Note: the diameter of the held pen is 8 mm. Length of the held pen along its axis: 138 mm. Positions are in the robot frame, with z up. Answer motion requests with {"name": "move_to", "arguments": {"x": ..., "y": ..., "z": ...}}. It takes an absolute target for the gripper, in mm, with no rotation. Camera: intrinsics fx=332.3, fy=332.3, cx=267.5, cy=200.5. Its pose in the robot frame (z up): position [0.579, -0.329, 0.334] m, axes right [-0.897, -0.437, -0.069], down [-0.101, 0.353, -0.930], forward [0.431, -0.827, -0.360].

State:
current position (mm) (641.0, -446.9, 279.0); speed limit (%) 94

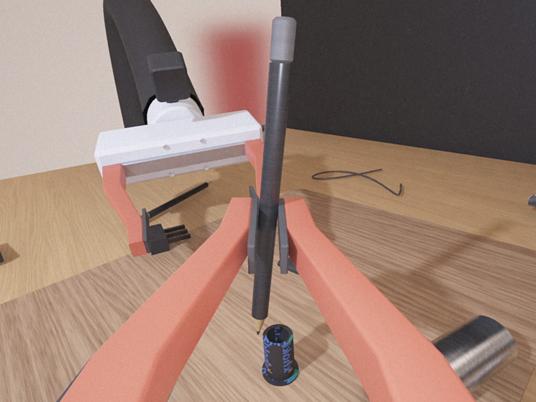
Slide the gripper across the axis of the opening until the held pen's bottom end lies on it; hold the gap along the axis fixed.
{"name": "move_to", "arguments": {"x": 632.4, "y": -451.5, "z": 279.0}}
